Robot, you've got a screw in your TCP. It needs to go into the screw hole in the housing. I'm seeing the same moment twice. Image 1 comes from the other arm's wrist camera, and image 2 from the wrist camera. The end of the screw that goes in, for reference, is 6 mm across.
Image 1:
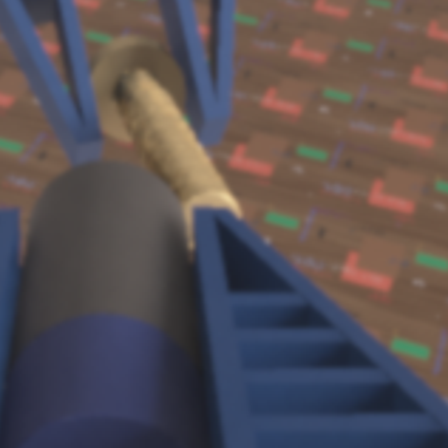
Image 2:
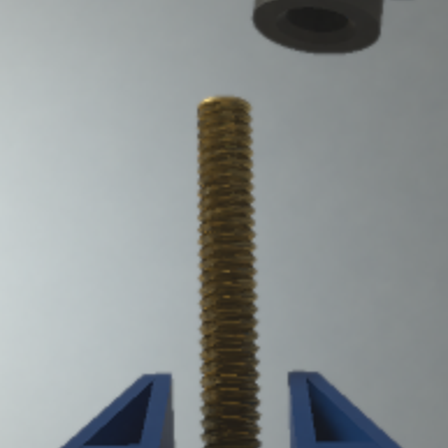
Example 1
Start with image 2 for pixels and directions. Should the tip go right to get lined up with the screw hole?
yes
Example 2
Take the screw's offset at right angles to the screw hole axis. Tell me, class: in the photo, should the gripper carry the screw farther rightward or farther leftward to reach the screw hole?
It should carry it farther rightward.
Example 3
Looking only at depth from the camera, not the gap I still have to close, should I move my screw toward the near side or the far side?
Toward the near side.
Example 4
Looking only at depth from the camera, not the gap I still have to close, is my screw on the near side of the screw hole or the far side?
It's on the far side.
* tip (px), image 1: (210, 223)
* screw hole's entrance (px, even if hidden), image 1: (107, 237)
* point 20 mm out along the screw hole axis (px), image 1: (109, 152)
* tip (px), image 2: (224, 105)
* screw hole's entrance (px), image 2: (316, 26)
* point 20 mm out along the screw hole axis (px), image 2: (293, 204)
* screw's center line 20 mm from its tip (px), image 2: (228, 290)
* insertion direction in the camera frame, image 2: [0.16, -0.88, 0.44]
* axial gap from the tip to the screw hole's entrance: 8.8 mm
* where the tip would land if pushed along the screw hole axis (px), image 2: (235, 32)
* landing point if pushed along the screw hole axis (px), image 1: (216, 266)
